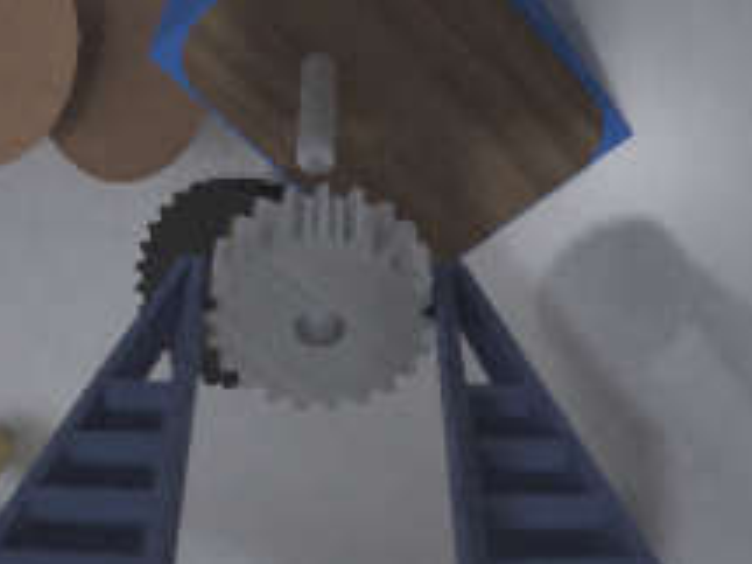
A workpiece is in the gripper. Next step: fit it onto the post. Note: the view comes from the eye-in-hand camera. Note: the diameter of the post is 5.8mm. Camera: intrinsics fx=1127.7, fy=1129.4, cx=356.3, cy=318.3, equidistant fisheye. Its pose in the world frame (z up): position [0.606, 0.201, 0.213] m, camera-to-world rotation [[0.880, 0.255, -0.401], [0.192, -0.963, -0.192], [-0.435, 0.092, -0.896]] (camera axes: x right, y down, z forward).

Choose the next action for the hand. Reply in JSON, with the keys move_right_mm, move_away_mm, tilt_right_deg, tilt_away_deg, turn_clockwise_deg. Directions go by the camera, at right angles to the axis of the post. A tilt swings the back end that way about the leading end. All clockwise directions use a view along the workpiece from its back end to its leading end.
{"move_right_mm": -1.2, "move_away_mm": 0.9, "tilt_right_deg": 0, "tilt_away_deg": 0, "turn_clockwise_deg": 0}

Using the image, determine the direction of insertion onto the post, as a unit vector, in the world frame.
[-0.48, 0.45, -0.75]

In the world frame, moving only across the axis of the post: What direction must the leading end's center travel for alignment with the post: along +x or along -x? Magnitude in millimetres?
-x, 1 mm

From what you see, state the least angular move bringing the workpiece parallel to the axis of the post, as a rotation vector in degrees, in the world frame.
[0, 0, 0]

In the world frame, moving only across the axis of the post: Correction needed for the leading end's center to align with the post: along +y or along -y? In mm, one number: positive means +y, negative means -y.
-1

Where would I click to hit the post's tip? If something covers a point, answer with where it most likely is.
(316,158)

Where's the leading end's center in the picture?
(320,276)

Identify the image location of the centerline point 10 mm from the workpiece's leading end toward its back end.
(319,325)

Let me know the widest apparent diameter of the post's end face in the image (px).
37 px

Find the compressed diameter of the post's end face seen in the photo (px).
32 px

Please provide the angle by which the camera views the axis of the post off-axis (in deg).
31°

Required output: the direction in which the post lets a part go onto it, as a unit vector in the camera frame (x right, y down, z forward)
[-0.01, -0.63, 0.78]

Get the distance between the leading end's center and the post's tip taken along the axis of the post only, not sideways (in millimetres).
32 mm

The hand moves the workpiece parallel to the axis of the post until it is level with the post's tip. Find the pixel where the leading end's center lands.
(323,153)
